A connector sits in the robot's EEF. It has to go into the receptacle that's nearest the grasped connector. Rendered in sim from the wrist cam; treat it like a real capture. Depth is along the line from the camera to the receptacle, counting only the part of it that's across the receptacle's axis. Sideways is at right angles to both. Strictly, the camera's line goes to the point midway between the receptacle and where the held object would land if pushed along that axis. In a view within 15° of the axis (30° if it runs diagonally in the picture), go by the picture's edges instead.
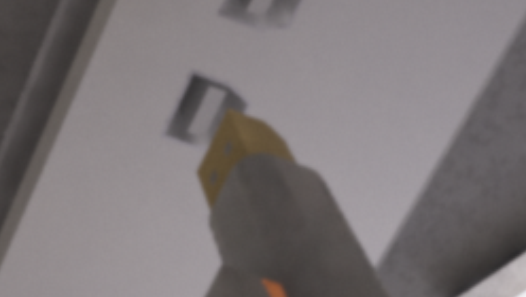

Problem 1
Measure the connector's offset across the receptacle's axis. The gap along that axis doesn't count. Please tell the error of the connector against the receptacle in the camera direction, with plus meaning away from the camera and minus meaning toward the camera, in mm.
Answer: -2.3 mm
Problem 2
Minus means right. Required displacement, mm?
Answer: 1.9 mm
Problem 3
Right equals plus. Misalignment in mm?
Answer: 1.9 mm
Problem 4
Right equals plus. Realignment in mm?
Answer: -1.9 mm
